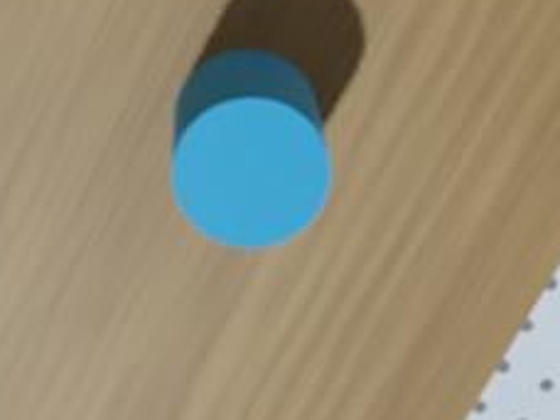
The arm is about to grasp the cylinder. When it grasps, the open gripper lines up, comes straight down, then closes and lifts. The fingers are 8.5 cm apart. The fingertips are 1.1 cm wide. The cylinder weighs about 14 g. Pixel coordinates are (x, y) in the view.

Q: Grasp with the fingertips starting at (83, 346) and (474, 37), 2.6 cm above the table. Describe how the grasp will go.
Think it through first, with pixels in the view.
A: Way in: clear.
The fingers overlap it by 0.4 cm from their tips.
Width at the pads: 2.5 cm
Once gripped, the pads press on it about 10° from head-on.
Weight: about 14 g
Center of mass: (248, 145), 0.6 cm horizontally from the middle of where it's gripped
The pads can hold that.
Answer: It's held firmly, and lifts cleanly.
